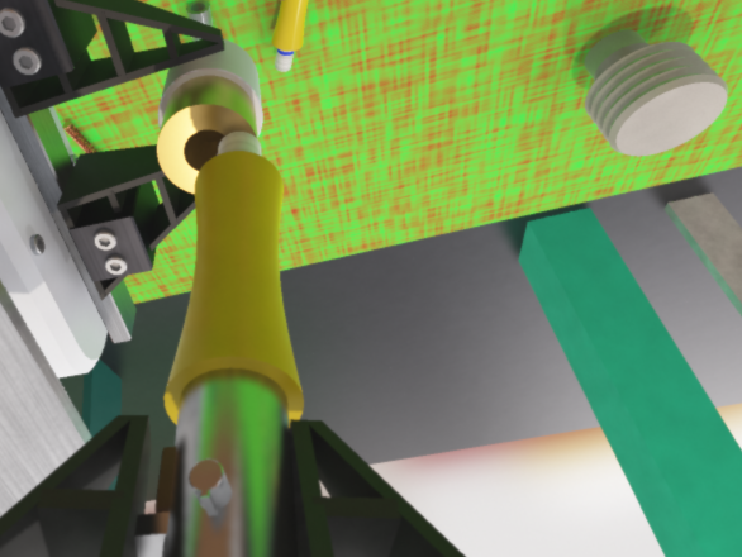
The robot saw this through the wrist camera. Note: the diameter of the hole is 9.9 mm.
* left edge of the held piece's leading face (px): (219, 149)
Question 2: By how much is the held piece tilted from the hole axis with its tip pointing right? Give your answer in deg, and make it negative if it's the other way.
+1
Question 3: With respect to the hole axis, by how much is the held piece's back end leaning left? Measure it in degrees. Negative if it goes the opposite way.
+1
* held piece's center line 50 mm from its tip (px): (235, 335)
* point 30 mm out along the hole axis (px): (201, 238)
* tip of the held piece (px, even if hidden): (239, 150)
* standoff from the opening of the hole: 1.5 mm
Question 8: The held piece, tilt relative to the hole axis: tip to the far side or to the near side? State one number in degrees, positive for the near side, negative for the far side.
+1
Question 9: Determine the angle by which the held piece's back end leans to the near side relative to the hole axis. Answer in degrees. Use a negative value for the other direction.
-1
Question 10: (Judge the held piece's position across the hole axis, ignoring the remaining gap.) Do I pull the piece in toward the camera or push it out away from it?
Push it out away from the camera, 1.3 mm.
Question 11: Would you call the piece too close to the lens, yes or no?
Yes
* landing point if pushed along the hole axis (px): (239, 146)
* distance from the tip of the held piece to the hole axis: 6.5 mm
